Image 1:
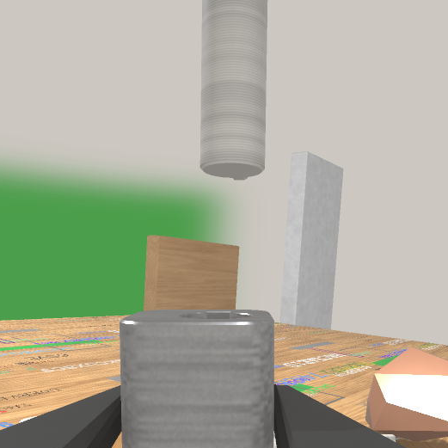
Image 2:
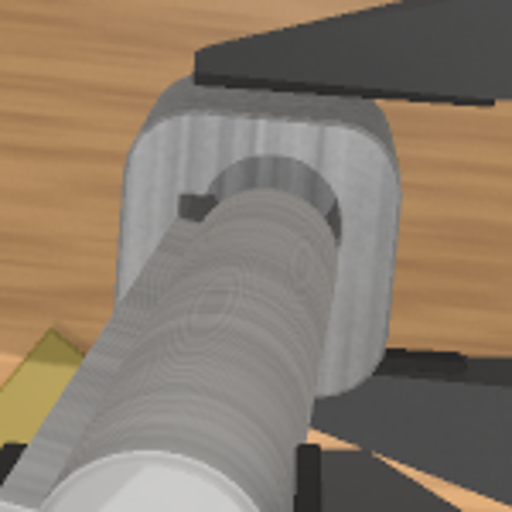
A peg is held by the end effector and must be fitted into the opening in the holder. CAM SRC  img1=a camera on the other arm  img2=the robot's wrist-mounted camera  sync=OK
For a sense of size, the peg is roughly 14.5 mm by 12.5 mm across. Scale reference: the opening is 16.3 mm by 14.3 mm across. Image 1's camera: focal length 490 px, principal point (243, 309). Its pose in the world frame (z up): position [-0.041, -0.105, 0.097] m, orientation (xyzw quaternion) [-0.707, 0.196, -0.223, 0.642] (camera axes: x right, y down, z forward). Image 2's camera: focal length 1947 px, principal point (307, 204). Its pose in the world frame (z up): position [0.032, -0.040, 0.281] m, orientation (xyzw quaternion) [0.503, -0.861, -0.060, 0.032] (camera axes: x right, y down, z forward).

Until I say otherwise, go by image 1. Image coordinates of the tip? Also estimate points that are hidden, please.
(232, 170)
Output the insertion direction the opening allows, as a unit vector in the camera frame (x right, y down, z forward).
[0.00, 1.00, 0.08]
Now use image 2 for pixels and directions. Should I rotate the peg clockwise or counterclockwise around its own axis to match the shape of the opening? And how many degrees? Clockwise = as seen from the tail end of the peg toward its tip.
10.0 degrees counterclockwise
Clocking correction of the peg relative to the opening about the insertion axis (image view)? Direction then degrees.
CCW 10.0 deg
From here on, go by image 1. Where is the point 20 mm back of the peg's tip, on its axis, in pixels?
(233, 65)
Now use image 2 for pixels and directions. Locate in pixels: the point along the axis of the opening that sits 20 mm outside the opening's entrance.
(264, 273)
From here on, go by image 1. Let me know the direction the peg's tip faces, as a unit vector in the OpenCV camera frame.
[-0.02, 1.00, 0.03]
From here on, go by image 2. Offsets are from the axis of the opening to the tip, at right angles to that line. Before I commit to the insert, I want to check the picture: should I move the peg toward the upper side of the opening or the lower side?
Move it toward the lower side in the picture.
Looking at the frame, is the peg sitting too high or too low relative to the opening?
Too high
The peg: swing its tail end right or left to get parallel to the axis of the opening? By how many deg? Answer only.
2.8 degrees right
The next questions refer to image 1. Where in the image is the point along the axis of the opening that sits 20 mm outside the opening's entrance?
(215, 212)
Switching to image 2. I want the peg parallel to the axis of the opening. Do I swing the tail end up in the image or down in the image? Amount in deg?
1.1 degrees down
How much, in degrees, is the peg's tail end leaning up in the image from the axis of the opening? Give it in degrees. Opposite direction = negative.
1.1
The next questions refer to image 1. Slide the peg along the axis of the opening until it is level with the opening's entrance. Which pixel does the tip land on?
(232, 315)
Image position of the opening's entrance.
(216, 315)
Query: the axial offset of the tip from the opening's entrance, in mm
28.0
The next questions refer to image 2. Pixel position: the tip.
(265, 258)
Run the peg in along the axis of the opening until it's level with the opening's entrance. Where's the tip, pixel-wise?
(273, 194)
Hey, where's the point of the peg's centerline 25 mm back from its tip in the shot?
(239, 330)
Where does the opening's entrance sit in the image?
(270, 226)
